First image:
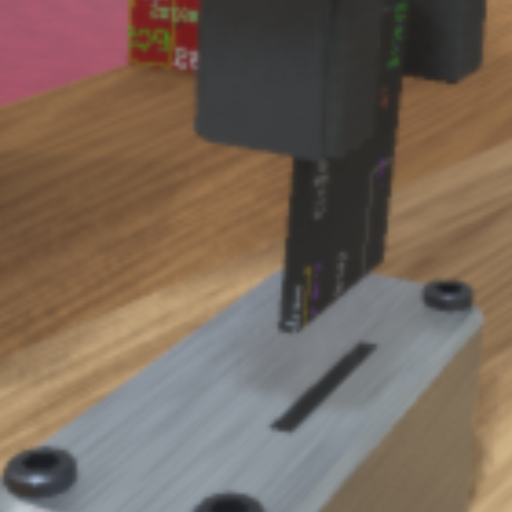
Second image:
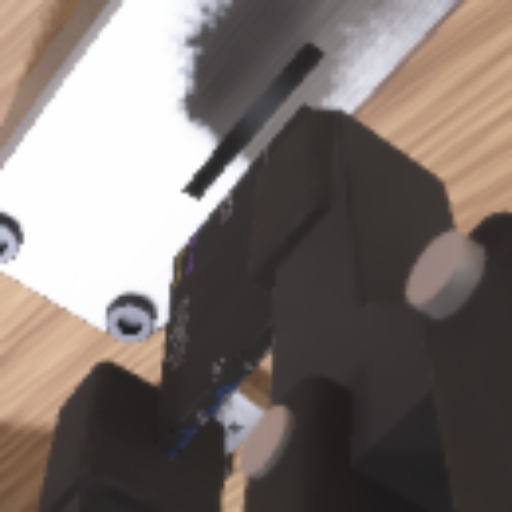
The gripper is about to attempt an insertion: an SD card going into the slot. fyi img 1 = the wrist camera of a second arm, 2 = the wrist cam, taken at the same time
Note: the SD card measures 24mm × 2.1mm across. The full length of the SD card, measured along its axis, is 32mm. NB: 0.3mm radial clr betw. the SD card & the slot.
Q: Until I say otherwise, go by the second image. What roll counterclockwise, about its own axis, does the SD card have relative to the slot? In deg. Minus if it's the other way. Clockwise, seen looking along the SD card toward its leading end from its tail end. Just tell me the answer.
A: 0

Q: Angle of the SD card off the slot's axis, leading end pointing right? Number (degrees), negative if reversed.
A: -2

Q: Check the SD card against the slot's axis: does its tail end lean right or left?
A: right

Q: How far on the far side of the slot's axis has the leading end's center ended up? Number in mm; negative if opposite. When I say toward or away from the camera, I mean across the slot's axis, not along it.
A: +2

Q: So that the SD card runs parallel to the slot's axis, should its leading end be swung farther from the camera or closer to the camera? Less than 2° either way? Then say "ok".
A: ok
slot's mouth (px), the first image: (327, 384)
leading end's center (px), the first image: (334, 294)
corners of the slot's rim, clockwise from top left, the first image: (268, 428), (359, 341), (380, 345), (291, 433)
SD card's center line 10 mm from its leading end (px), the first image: (342, 210)
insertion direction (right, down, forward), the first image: [-0.09, 0.97, 0.24]
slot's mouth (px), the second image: (250, 124)
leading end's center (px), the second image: (243, 186)
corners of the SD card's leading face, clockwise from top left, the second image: (303, 101), (319, 112), (188, 265), (173, 256)
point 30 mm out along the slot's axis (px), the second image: (236, 269)
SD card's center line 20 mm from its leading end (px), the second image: (240, 293)
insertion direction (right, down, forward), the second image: [-0.07, -0.64, 0.77]
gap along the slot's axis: 12 mm
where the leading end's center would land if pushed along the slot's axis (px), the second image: (248, 135)
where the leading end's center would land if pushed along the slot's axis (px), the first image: (328, 390)
